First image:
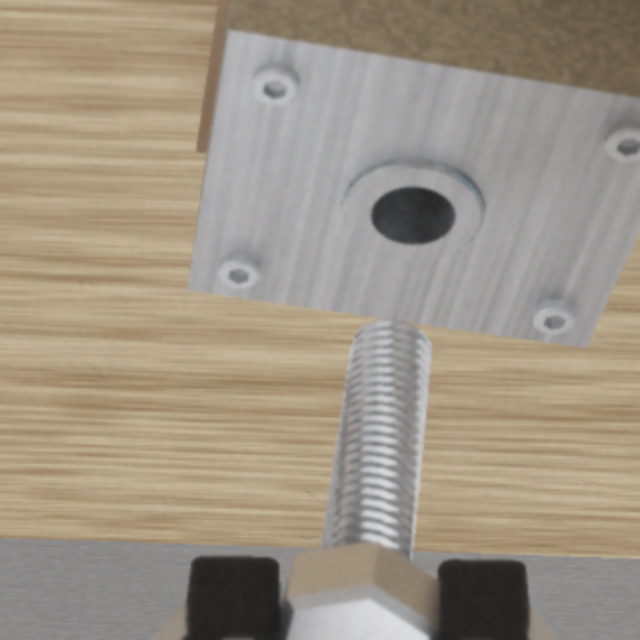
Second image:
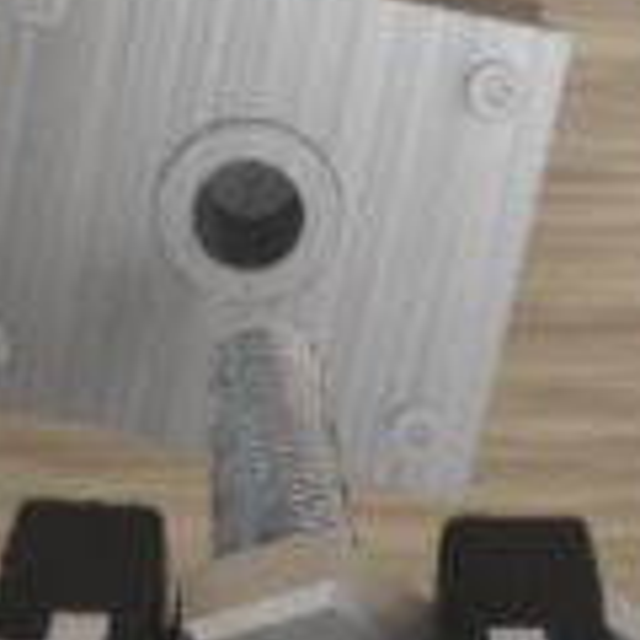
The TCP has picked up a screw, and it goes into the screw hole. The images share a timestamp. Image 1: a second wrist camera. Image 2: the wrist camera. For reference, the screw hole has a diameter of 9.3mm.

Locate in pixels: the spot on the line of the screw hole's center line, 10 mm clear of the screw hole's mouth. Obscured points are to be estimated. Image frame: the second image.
(244, 244)

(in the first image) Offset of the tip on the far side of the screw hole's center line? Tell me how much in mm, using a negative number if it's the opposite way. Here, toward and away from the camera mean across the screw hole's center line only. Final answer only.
-5.7

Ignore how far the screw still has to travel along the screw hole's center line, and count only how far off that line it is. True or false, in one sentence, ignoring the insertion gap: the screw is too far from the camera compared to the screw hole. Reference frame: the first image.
False, it is not too far from the camera.

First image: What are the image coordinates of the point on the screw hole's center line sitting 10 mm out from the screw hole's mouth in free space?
(411, 286)

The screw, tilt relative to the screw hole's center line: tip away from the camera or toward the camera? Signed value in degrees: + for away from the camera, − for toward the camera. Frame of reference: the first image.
9

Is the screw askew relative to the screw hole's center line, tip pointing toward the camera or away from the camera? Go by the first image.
Away

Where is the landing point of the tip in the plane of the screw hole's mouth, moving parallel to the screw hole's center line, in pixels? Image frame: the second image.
(269, 285)

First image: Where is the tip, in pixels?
(391, 347)

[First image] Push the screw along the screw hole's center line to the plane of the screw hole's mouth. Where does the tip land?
(396, 179)

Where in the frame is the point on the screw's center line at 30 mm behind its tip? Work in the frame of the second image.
(293, 637)

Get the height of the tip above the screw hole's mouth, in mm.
22.8 mm

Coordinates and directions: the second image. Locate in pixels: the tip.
(266, 370)

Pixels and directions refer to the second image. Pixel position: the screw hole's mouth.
(247, 216)

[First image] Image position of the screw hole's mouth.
(413, 216)

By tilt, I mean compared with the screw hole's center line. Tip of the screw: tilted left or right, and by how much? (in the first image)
Right by 3°

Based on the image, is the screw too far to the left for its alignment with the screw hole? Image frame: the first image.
Yes

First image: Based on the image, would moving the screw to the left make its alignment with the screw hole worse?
Yes
